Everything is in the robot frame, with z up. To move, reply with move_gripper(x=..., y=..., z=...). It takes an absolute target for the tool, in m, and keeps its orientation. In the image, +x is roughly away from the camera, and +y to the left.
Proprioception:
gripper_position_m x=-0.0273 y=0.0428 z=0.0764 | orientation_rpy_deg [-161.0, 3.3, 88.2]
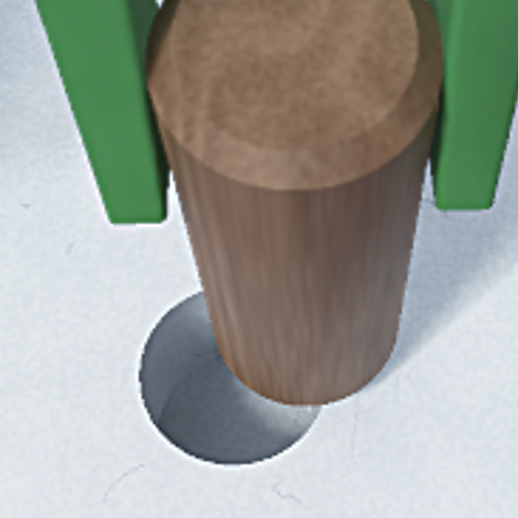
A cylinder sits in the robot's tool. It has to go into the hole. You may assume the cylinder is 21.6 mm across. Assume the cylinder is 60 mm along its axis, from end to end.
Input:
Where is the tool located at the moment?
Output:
x=-0.0273 y=0.0428 z=0.0764
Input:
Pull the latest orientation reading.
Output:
[-161.0, 3.3, 88.2]
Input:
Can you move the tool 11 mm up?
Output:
move_gripper(x=-0.0273, y=0.0428, z=0.0874)
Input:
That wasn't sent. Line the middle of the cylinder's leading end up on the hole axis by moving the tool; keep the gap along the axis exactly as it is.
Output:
move_gripper(x=-0.0321, y=0.0515, z=0.0764)
